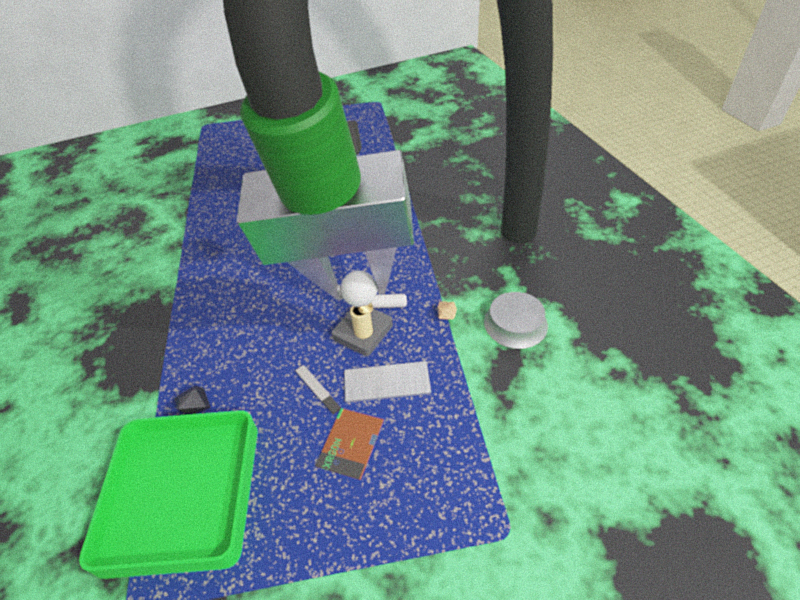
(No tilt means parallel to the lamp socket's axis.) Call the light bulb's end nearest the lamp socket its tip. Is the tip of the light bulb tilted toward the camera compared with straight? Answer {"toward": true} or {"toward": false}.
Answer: {"toward": false}

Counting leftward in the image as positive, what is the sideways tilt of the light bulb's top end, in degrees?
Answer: 7°

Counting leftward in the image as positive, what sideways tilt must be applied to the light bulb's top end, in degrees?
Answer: -7°

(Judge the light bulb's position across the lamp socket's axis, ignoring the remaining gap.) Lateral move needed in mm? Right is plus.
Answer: -6 mm
